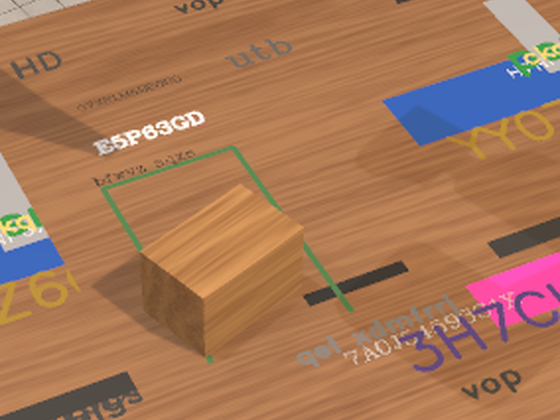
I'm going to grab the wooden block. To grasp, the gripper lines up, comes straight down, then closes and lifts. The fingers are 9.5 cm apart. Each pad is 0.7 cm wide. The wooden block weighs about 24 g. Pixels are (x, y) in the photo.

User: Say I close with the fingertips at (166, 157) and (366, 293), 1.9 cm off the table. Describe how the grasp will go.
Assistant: It's held firmly, and lifts cleanly.
